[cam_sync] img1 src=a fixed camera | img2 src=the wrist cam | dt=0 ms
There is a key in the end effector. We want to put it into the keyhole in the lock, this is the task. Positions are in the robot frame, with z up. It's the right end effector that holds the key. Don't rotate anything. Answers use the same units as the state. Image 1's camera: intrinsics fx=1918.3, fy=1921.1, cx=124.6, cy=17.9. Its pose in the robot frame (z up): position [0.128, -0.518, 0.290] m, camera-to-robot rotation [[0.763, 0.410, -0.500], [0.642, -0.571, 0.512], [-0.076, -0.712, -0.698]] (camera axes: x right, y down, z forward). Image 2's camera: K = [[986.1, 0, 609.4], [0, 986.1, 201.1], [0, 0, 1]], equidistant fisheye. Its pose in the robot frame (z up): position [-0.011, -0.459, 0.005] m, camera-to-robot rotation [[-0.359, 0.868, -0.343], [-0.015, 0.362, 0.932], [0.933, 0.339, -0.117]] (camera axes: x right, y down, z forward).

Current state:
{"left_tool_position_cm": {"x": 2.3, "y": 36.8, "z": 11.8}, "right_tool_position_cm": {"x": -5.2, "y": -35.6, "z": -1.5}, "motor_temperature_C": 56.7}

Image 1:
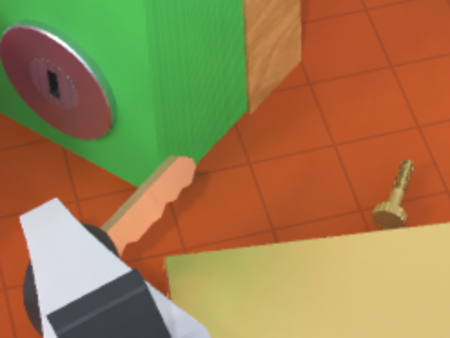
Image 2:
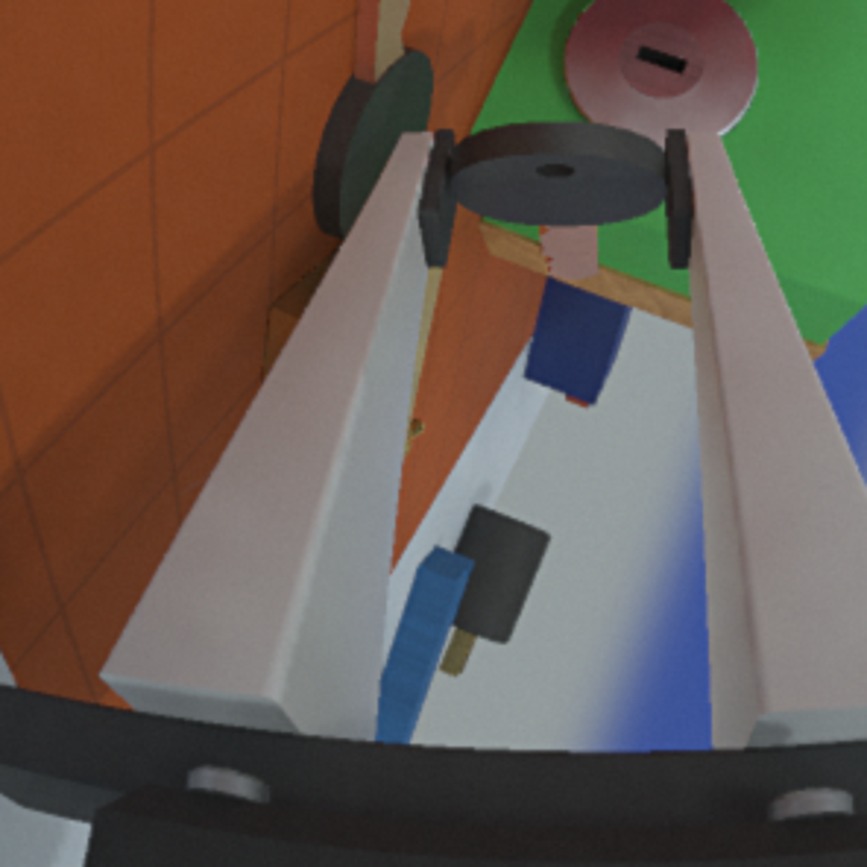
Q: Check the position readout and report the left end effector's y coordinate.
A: 36.8
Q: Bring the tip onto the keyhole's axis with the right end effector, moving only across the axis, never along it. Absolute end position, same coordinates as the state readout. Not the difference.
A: {"x": -9.0, "y": -35.8, "z": -1.5}
